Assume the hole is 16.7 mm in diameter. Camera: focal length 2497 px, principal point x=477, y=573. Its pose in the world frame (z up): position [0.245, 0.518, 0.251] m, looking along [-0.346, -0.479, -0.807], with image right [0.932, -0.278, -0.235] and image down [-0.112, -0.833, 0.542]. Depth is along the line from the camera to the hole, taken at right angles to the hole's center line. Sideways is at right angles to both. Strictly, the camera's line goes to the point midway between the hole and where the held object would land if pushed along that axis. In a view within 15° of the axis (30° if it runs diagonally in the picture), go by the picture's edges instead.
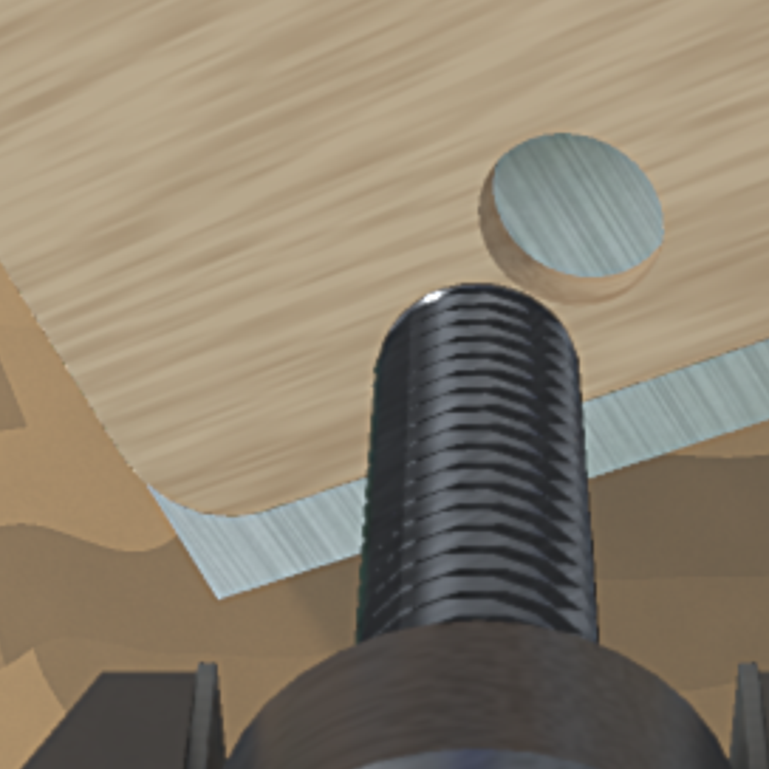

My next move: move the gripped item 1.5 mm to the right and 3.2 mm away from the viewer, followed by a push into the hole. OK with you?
Not yet. Tilt the gripped item's tail end 12.1 degrees to the left and 6.2 degrees away from the viewer, pivoting on its tip. Then make that move, and guide it straight in.
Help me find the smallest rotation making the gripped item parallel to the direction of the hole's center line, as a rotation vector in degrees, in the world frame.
[-3, -13, 0]
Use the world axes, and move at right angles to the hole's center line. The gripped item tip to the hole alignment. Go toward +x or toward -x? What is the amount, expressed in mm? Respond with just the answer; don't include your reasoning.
0.9 mm -x
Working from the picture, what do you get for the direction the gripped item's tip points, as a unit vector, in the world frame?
[-0.23, 0.05, -0.97]
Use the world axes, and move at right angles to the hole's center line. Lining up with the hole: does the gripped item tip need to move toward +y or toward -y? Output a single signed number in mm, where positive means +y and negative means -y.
-3.4
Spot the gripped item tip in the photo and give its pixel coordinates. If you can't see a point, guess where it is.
x=477, y=370
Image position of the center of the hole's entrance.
x=570, y=221
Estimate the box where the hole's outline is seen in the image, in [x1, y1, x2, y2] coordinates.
[478, 133, 663, 306]
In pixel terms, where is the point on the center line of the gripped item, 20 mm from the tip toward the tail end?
x=477, y=507
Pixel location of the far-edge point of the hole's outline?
x=534, y=295
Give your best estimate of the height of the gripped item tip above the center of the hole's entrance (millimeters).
34.1
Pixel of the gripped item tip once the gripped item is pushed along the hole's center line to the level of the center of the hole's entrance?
x=569, y=184
